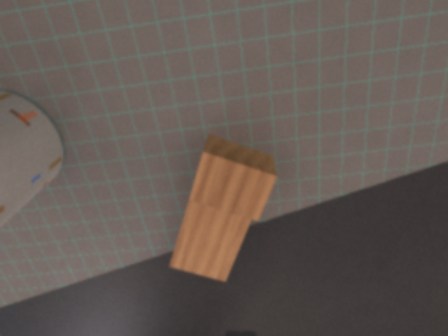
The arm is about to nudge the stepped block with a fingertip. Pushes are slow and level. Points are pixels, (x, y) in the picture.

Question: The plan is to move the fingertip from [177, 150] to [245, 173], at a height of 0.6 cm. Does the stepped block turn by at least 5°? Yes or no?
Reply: Yes
